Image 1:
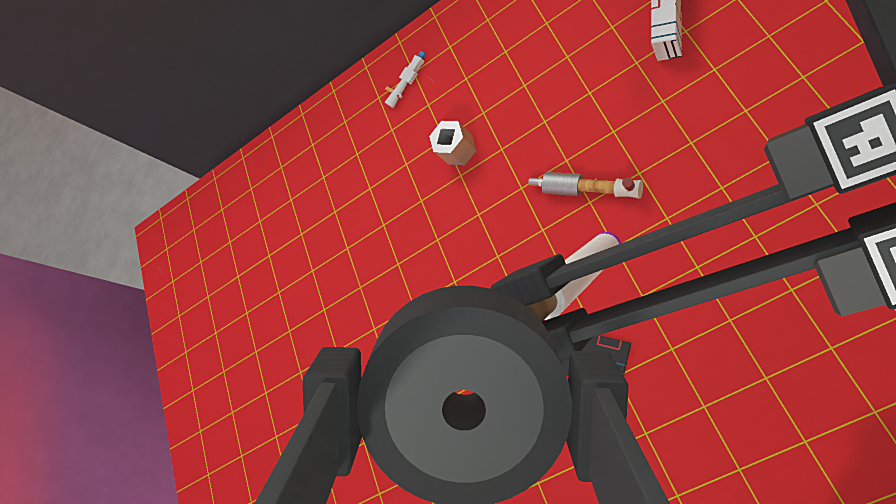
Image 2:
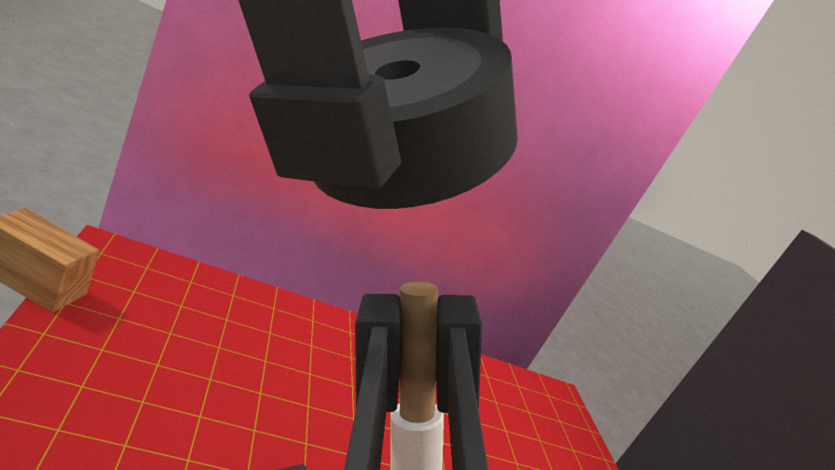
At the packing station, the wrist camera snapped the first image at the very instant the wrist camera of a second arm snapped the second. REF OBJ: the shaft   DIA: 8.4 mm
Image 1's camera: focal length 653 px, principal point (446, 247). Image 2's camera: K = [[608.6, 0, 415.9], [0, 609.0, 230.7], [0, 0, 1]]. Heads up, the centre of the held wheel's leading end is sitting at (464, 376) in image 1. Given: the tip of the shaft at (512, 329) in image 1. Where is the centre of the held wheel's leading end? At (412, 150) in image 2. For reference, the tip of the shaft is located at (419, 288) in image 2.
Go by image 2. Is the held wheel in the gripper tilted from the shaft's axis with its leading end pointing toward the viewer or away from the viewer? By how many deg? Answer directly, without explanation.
20° away
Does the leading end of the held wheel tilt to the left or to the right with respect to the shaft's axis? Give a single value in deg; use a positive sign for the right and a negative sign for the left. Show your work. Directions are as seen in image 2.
Leading end at (412, 150)
10 mm back along its center line: (404, 107)
If it were straight, that would be at (413, 101)
The difference has a component of 8.6 px to the left
At about 4.91 px/mm, that's 8.6 / 4.91 = 1.8 mm
Its rear end leans asin(1.8 / 10) = 10° that way, so its leading end points to the right
Answer: 10
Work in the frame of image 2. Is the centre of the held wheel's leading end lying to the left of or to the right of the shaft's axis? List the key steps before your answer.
Leading end at (412, 150), shaft at (419, 288)
Gap along the axis ≈ 30.5 mm
Pushed straight on, it lands at (411, 284)
Its miss has a component of 7.7 px to the left
Scale that way ≈ 4.47 px/mm
Offset = 7.7 / 4.47 = 1.7 mm
Answer: Left
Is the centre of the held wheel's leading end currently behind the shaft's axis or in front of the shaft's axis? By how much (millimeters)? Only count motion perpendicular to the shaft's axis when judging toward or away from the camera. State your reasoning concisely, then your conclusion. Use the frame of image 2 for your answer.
Image 2: leading end at (412, 150), shaft at (419, 288)
Image 1: leading end at (464, 376), shaft at (512, 329)
Let g be the gap along the axis, d the offset away from image 2's camera, and s the offset to the right in image 2
s ≈ -1.7 mm
In image 2 it looks 29.0 mm out along the axis: 0.92 g + 0.38 d = 29.0
In image 1 it looks 15.4 mm out along the axis: 0.43 g + 0.85 d - 0.3 s = 15.4
Solving: g = 30.7 mm, d = 2.0 mm
Answer: 2.0 mm behind
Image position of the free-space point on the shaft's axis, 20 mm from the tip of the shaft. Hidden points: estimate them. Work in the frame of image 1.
(485, 352)
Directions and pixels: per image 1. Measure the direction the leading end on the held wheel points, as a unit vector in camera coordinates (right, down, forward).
[0.03, -0.19, 0.98]
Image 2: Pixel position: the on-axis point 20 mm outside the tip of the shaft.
(420, 200)
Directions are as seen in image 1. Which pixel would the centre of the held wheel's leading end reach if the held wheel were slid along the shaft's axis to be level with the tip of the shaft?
(507, 337)
